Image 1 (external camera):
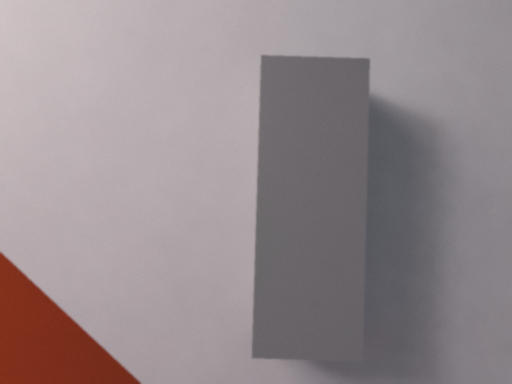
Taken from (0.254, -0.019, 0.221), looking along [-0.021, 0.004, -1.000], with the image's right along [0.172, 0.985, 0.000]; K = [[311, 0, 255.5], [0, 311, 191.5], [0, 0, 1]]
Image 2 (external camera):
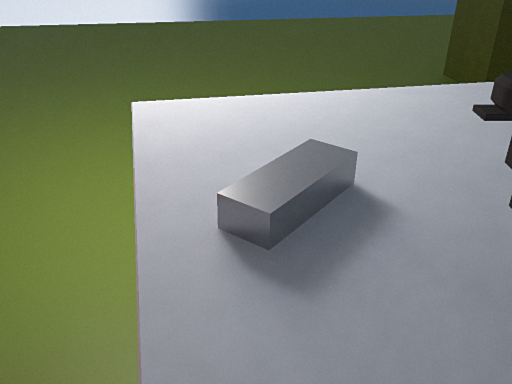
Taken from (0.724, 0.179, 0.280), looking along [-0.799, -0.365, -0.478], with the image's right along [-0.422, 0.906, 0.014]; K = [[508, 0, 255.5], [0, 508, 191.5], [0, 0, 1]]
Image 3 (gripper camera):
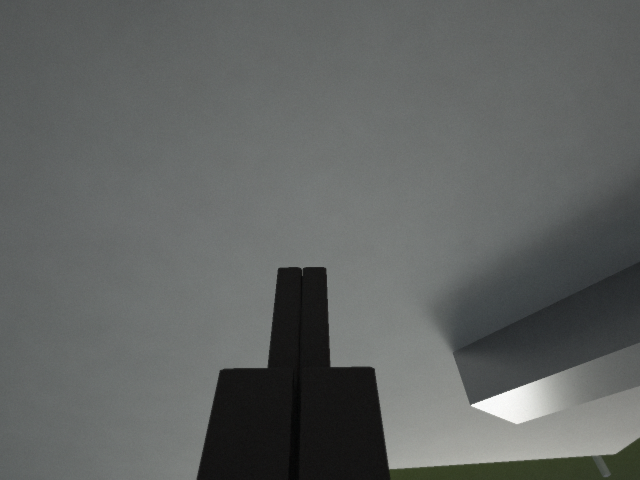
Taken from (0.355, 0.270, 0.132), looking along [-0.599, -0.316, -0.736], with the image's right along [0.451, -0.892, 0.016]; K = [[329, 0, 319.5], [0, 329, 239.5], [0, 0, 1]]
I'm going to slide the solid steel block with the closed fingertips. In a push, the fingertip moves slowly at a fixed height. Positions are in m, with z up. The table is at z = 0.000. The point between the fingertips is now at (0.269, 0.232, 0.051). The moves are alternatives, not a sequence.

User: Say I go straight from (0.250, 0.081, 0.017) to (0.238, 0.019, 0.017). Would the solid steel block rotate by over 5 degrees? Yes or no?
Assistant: Yes

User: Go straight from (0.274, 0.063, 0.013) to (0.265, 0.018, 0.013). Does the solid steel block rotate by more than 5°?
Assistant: No.

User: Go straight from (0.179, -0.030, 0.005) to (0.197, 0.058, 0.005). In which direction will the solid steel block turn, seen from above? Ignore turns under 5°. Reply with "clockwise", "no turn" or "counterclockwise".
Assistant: clockwise

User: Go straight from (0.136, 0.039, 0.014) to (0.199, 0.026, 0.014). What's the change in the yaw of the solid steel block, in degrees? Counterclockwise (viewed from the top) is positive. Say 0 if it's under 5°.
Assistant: 0

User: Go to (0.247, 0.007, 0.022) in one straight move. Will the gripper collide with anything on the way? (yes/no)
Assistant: yes

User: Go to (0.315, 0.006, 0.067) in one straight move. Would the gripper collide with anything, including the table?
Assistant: No.

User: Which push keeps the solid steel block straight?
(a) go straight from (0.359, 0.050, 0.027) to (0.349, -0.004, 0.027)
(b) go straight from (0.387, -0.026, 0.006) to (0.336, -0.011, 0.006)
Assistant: (b)

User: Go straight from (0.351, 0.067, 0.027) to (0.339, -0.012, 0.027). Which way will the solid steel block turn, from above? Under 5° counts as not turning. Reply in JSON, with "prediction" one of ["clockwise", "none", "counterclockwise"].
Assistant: {"prediction": "clockwise"}

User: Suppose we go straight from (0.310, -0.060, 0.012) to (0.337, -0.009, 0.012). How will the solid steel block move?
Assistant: It slides, and turns counterclockwise by about 20° (seen from above).

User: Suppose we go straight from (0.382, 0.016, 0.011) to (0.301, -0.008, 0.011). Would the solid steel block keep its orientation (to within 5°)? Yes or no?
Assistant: No

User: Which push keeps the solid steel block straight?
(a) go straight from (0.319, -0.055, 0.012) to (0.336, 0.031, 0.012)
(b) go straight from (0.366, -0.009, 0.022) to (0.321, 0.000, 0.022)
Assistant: (b)
